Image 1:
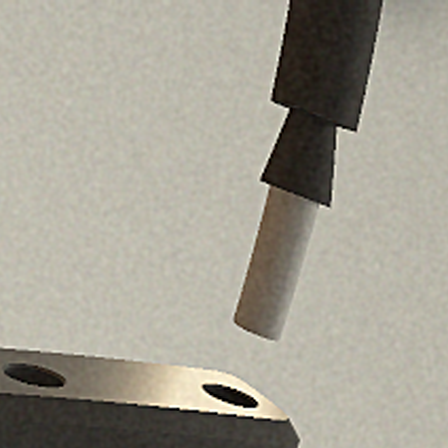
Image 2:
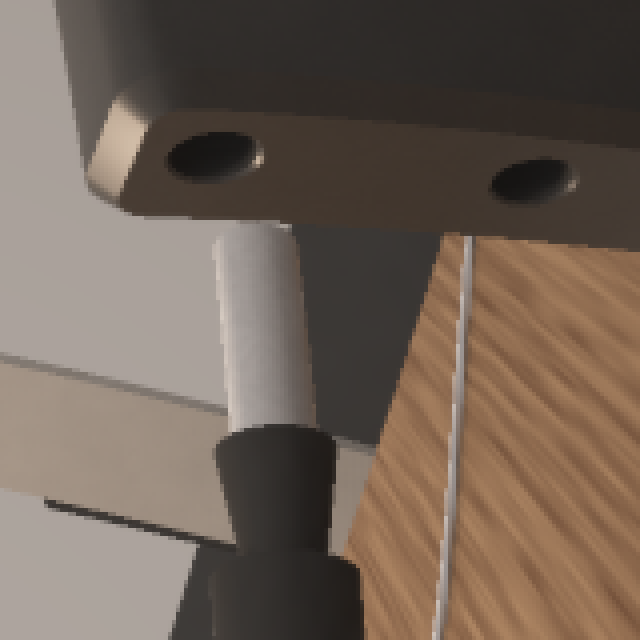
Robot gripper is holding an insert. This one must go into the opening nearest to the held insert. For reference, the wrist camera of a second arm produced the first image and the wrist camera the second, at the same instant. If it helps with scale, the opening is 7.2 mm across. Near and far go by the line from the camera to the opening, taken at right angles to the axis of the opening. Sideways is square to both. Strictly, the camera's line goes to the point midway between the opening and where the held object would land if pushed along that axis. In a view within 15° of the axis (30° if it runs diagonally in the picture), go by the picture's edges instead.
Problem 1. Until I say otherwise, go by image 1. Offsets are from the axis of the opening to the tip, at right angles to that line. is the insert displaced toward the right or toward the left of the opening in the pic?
toward the right

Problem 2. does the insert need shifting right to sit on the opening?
no

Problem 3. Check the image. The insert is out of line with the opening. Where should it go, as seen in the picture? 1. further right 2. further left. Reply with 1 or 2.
2

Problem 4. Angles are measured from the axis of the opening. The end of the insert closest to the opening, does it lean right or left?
It leans left.

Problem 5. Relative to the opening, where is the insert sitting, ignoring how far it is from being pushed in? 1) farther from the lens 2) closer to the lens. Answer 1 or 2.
2
